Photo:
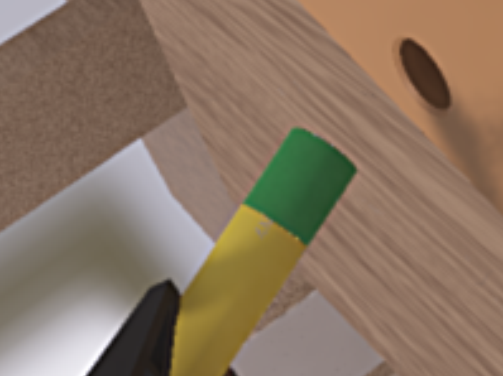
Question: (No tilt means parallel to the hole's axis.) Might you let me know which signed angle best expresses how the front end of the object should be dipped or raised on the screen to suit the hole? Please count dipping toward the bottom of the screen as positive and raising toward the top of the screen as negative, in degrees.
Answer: +21°
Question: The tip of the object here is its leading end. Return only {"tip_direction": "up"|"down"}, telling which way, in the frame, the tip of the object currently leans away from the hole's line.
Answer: {"tip_direction": "up"}
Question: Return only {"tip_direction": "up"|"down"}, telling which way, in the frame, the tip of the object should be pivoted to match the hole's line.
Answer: {"tip_direction": "down"}
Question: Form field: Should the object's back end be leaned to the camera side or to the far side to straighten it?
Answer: The back end should be leaned 5° to the camera side.
